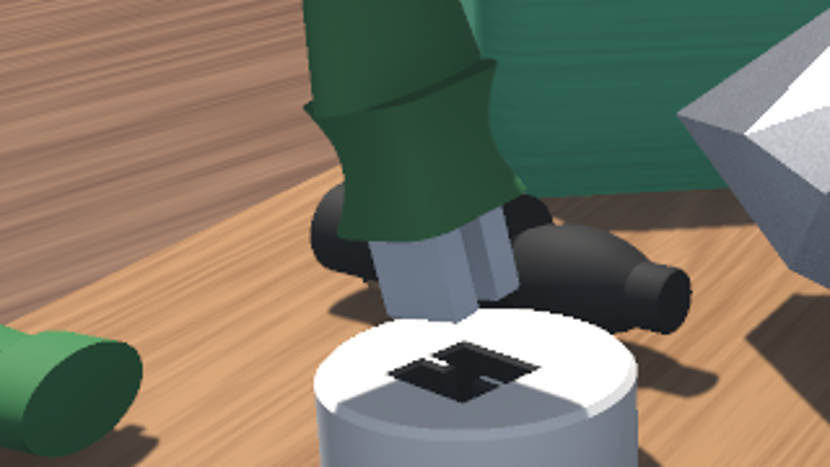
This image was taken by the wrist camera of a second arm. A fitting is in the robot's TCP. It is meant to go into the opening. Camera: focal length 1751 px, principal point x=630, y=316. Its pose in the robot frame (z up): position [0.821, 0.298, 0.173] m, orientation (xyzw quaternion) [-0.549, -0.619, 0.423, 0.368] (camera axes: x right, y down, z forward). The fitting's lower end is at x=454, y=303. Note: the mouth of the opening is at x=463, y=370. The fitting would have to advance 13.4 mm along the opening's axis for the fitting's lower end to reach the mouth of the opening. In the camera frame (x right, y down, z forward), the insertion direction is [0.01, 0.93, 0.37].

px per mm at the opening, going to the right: 6.4
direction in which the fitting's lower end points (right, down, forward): [0.19, 0.92, 0.34]
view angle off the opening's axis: 66.7°
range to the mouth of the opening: 27.7 cm
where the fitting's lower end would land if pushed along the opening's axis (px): x=458, y=383
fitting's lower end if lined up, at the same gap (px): x=459, y=291
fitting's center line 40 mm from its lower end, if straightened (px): x=441, y=43
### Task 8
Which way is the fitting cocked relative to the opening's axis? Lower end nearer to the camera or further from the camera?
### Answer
nearer
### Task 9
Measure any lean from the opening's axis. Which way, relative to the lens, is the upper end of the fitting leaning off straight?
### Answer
Away from the lens
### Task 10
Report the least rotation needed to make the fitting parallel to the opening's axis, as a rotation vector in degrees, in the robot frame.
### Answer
[-11, 0, 0]
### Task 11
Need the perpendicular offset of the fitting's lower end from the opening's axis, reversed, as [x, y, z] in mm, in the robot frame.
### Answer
[-5.0, -0.3, 0.0]
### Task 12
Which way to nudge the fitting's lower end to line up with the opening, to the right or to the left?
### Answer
right
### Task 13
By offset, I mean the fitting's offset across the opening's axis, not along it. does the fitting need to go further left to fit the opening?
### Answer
no
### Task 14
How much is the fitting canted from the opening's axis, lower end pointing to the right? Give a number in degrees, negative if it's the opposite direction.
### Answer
10.4
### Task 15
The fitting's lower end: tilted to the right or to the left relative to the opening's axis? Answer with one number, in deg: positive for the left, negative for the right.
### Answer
-10.4
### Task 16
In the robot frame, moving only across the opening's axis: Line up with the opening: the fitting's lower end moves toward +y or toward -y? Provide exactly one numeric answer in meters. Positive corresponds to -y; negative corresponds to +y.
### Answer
0.000
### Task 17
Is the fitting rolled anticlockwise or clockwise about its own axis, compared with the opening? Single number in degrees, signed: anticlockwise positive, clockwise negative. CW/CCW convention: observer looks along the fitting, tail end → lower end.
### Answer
2.9
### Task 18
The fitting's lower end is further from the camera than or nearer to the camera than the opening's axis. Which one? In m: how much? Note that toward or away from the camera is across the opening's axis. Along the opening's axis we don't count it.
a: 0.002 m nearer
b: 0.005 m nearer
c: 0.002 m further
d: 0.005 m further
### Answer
b
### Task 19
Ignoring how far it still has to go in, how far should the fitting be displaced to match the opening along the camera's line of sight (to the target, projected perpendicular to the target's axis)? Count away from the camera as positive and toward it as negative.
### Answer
+5 mm
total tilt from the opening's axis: 10.7°
